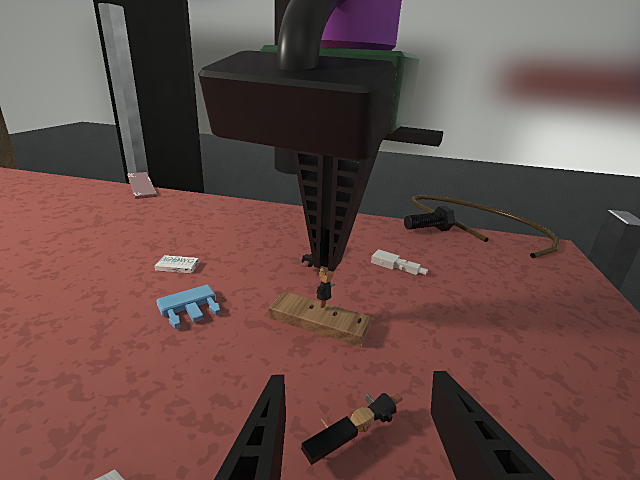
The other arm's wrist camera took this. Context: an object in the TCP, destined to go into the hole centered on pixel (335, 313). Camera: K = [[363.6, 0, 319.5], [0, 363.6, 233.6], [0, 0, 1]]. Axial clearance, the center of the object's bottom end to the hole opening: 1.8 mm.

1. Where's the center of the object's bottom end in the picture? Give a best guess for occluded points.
[322, 306]

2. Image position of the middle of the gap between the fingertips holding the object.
[327, 264]

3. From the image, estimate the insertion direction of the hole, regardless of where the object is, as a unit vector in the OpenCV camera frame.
[-0.05, 0.90, 0.43]

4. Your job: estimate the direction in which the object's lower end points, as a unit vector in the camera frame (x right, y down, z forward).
[-0.10, 0.94, 0.32]

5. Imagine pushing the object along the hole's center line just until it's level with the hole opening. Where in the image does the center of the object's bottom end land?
[322, 308]

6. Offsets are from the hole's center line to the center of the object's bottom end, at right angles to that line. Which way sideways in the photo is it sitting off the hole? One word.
left

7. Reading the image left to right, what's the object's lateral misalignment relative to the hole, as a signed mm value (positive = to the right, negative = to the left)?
-8.9 mm

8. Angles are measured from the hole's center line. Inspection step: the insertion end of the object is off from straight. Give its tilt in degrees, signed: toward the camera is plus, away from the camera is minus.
7°

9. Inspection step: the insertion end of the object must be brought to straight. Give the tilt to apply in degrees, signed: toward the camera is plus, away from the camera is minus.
-7°

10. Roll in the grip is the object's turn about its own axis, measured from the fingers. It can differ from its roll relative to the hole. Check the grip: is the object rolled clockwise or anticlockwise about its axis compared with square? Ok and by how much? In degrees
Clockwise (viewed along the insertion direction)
Hard to tell from this view: somewhere between 23 deg clockwise and 31 deg anticlockwise. A closer look or another angle would help.

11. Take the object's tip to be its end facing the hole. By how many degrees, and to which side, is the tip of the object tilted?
2° to the left

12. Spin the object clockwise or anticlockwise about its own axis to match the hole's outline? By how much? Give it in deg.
Can't tell exactly from this view: probably between 12 deg clockwise and 42 deg anticlockwise. I'd look again from closer, or from another side.

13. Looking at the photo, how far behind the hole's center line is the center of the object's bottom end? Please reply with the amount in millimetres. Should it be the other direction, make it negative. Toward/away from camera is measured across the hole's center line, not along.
4.2

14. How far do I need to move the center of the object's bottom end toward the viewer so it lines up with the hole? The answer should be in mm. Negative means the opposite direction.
4.2

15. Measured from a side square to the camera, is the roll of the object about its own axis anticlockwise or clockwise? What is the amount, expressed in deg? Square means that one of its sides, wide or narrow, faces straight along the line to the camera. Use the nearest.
Can't tell exactly from this view: somewhere between 45 deg clockwise and 9 deg anticlockwise. I'd look again from closer, or from another side.

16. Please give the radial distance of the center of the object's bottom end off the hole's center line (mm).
9.8
